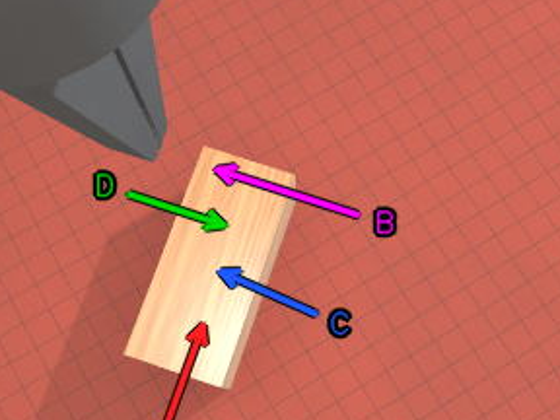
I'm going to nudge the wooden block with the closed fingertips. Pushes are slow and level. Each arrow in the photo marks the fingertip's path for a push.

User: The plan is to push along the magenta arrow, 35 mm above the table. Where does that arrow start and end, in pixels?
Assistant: From (357, 214) to (217, 169)

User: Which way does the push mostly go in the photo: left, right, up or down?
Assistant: left

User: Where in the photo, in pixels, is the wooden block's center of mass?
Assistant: (217, 270)

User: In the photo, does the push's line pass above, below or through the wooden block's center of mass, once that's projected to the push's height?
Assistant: Above it

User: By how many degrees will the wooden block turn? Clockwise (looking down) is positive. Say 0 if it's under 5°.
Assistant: -36
